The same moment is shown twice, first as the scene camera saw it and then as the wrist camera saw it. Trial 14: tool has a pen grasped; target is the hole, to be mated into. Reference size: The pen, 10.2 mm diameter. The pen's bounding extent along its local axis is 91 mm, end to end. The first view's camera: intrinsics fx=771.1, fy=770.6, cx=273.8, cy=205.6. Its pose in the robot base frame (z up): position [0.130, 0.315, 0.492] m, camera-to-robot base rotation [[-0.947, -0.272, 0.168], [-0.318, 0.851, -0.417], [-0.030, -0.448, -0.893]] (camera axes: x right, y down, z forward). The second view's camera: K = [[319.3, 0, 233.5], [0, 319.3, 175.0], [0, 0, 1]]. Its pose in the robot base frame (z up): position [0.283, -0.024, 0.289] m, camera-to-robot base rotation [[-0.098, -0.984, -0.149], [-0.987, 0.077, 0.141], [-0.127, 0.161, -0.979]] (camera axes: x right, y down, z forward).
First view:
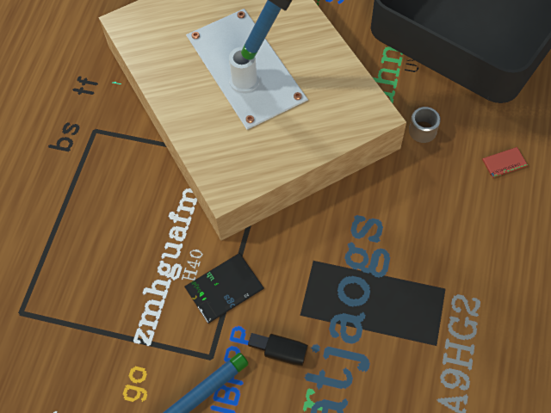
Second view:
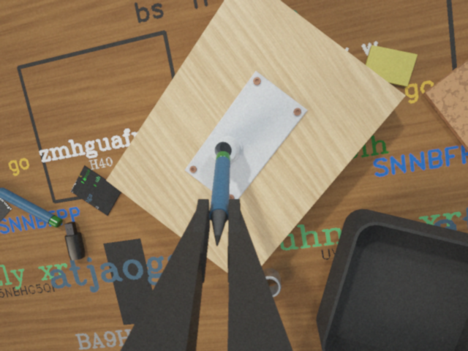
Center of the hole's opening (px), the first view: x=242, y=57
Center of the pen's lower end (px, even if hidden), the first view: x=247, y=54
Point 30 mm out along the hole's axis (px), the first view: x=239, y=28
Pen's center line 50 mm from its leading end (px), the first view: x=271, y=9
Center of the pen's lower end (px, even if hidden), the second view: x=223, y=157
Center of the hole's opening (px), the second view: x=223, y=150
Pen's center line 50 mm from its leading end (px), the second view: x=220, y=195
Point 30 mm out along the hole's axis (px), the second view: x=215, y=154
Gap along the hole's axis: 4.7 mm
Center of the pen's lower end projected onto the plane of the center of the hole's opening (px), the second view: x=224, y=156
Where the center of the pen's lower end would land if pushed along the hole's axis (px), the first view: x=248, y=58
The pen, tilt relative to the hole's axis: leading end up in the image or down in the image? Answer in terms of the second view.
Up
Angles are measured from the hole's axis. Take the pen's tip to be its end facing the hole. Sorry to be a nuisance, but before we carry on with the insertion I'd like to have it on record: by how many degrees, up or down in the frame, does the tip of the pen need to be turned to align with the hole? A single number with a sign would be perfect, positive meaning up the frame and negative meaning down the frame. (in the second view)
-20°
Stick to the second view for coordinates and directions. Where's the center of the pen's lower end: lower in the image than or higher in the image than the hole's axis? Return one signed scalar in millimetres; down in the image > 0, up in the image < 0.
4.4
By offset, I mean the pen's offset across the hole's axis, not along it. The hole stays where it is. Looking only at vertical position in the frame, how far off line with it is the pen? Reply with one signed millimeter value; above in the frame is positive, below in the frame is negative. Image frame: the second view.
-4.4 mm
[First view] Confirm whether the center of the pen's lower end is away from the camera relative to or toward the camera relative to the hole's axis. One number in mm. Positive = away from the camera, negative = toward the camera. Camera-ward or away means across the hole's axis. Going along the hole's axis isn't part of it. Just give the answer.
-1.5
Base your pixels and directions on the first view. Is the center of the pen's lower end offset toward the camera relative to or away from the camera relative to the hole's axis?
Toward
